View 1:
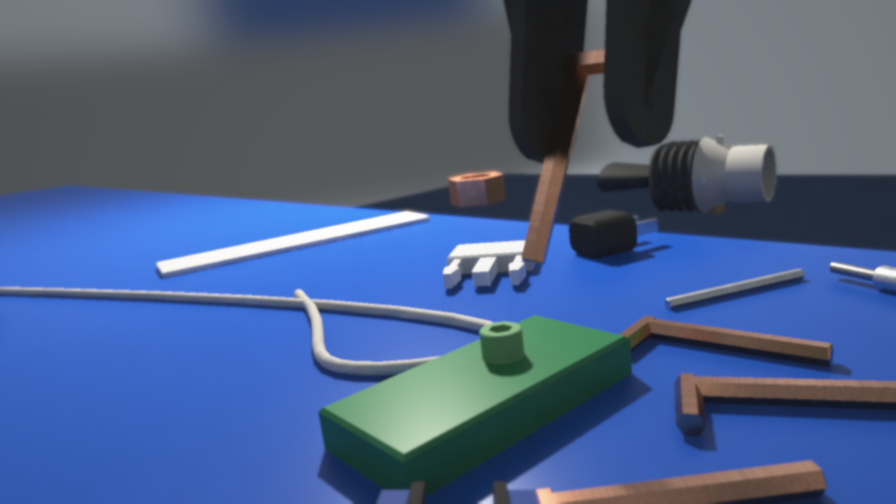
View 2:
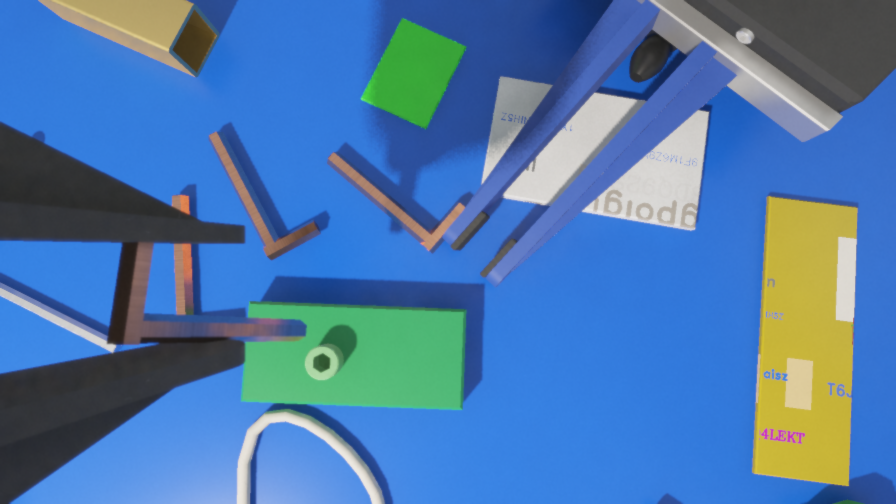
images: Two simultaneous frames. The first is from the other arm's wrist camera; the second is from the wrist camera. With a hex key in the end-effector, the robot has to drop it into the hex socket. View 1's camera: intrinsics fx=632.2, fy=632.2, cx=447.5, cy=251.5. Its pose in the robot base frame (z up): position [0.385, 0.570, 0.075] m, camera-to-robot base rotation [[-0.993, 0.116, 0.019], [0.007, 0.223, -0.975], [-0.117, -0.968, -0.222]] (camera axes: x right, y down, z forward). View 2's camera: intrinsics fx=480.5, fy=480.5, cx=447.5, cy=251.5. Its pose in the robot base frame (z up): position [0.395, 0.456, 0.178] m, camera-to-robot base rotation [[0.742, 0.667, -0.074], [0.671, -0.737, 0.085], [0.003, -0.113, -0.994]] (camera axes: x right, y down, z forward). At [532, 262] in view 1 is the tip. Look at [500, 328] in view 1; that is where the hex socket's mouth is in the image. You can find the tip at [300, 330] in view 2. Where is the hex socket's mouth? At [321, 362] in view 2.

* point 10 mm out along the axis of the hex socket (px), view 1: [496, 291]
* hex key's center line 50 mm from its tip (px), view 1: [580, 62]
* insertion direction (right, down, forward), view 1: [0.12, 0.97, 0.22]
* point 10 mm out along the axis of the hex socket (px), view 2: [313, 366]
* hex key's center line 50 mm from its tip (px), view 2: [123, 328]
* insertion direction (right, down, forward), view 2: [0.00, 0.11, 0.99]
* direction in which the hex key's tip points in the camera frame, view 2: [0.42, 0.15, 0.89]
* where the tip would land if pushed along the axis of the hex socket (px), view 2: [317, 327]
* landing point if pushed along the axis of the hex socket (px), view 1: [539, 334]
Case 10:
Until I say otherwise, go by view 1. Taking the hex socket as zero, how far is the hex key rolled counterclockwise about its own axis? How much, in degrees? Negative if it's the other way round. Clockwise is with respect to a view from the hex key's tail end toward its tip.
-0.4
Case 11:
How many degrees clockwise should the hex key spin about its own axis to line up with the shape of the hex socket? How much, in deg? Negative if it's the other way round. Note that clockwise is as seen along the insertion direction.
-0.4
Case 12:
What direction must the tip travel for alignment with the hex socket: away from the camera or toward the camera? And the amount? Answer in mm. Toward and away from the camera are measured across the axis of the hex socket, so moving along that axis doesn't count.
away, 6.5 mm
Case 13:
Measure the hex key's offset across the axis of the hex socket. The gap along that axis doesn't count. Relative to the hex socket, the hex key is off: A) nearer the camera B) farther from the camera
A
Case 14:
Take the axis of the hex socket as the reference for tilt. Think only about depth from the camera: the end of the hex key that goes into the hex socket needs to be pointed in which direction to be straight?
Away from the camera
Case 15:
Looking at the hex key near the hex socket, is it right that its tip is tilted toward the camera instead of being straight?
Yes
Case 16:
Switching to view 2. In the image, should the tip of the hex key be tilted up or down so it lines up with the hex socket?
up
